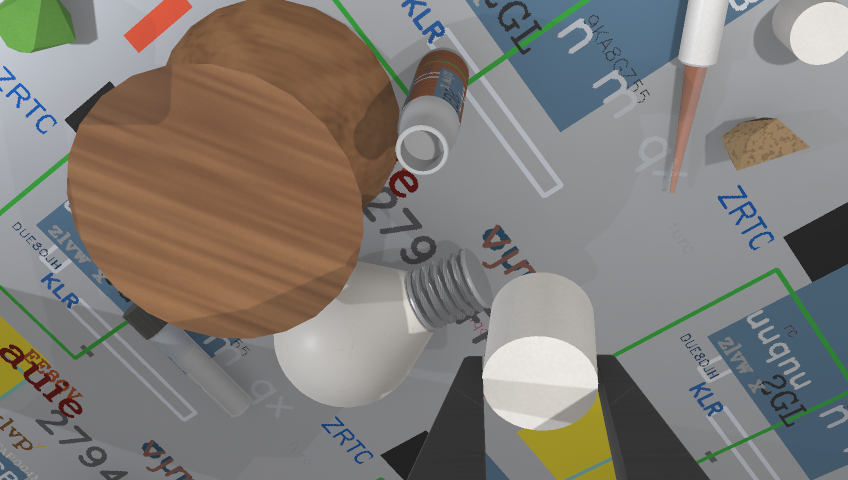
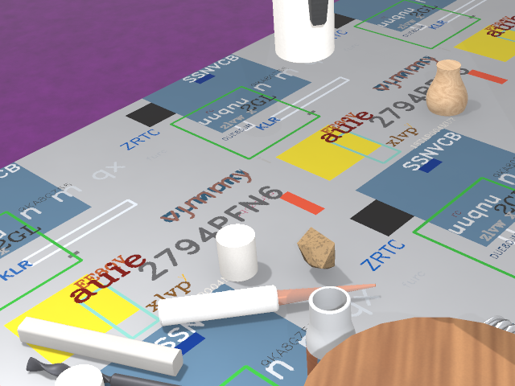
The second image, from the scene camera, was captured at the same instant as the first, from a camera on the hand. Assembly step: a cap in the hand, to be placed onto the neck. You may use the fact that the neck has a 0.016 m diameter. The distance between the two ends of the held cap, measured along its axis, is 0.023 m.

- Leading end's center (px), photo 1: x=541, y=316
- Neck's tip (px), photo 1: x=422, y=150
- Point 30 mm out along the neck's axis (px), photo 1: x=410, y=191
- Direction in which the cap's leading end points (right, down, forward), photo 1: [0.14, -0.45, 0.88]
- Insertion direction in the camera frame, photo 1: [0.10, -0.45, 0.89]
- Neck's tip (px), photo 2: x=329, y=299
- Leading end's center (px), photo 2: x=304, y=49
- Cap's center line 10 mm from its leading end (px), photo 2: x=303, y=23
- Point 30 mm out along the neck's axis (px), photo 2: x=327, y=235
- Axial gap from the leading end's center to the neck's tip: 87.9 mm
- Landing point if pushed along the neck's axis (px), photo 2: x=313, y=246
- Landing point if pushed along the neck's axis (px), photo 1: x=535, y=157
